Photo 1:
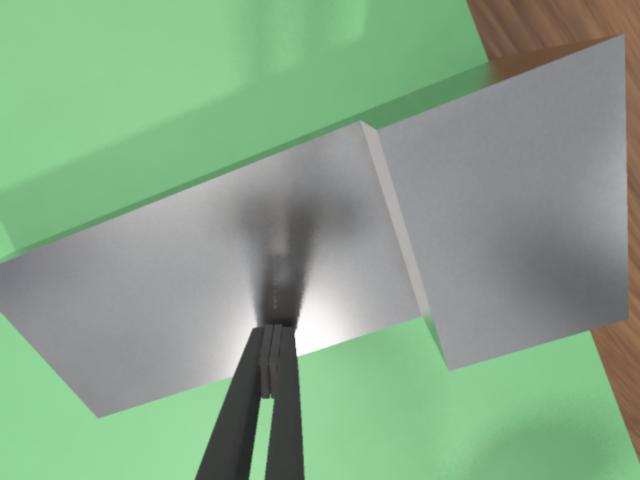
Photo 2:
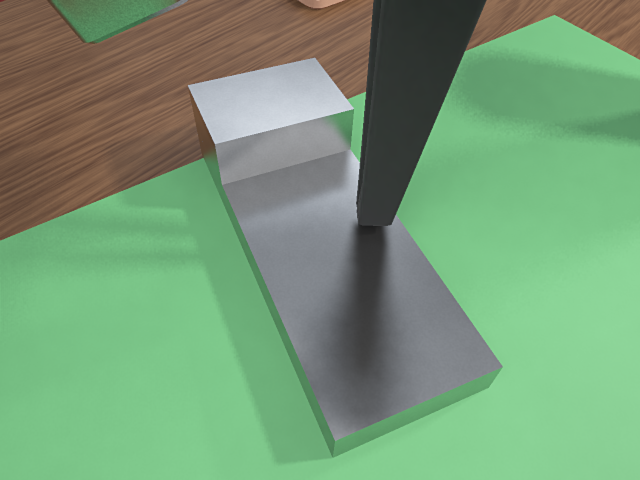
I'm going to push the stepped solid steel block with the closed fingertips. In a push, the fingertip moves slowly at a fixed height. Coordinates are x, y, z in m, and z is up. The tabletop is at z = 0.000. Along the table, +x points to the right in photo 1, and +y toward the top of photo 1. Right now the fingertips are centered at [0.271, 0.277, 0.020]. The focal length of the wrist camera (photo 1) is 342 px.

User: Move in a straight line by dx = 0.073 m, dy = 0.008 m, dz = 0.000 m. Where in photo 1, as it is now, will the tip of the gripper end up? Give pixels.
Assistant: [540, 314]

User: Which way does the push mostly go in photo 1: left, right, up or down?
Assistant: right

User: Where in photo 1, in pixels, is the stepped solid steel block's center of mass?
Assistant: [320, 251]

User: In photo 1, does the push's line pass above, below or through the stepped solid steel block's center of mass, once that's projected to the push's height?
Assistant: Below it

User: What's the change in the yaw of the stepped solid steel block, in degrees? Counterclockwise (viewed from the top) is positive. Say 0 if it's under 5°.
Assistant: 17
